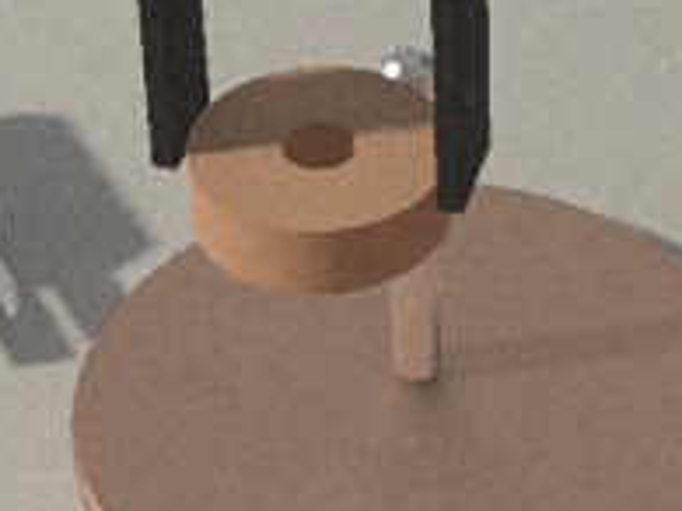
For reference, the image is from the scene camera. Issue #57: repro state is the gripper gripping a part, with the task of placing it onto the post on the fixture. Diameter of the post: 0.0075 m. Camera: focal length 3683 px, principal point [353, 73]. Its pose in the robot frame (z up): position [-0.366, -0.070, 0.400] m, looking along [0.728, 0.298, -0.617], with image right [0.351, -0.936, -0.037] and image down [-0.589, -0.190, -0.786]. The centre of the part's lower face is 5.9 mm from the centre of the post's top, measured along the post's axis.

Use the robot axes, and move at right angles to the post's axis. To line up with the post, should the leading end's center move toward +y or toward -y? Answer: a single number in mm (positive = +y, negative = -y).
3.5
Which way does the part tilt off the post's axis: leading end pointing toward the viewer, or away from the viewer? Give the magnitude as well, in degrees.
Toward, 1 deg
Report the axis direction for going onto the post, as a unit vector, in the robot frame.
[0.00, 0.00, -1.00]
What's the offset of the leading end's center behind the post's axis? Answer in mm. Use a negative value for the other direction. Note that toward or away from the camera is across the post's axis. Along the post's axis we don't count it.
-40.8
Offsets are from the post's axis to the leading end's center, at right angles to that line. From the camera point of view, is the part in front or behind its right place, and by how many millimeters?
In front, 40.8 mm
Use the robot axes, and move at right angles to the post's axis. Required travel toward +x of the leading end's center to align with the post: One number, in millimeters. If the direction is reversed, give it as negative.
42.6
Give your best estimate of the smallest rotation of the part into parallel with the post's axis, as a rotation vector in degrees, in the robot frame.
[0, -1, 0]
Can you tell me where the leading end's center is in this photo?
[322, 210]
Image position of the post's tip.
[405, 56]
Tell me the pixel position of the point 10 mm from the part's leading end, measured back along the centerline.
[319, 152]
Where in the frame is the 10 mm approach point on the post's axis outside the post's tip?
[403, 2]
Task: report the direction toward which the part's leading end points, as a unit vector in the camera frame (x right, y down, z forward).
[0.04, 0.80, 0.60]
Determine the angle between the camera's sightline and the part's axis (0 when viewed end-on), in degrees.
51 deg
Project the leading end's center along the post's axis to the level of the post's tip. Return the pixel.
[324, 242]
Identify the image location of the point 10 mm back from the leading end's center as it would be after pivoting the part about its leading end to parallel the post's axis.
[319, 153]
